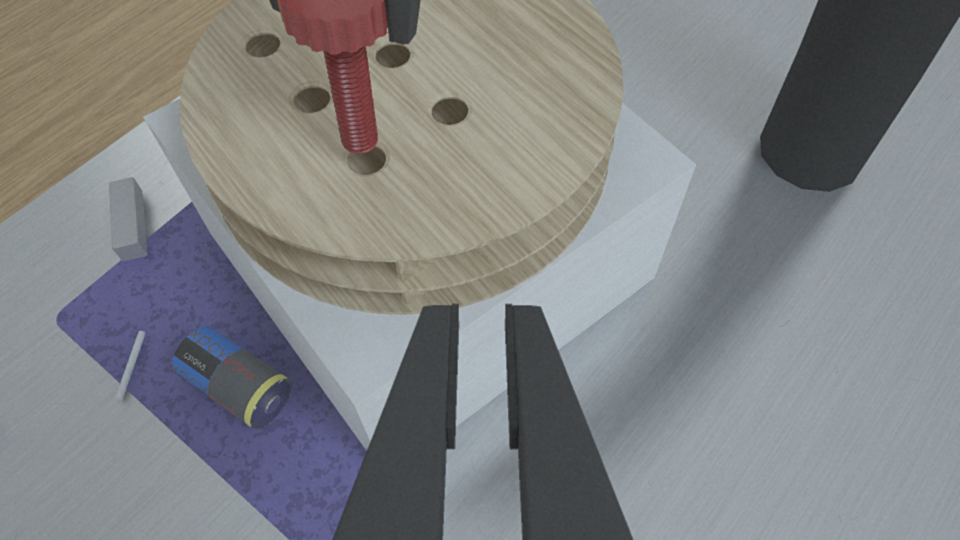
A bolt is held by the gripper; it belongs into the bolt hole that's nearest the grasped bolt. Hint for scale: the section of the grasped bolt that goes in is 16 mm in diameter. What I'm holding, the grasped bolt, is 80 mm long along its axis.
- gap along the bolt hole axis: 13.6 mm
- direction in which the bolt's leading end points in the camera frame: [-0.03, 0.50, 0.86]

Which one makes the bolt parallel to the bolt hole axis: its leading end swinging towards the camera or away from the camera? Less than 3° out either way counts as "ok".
ok
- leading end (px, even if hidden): [359, 139]
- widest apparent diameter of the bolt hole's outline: 39 px
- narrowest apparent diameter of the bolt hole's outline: 30 px
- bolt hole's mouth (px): [366, 157]
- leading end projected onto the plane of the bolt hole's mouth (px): [364, 160]
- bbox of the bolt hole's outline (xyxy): [346, 142, 385, 173]
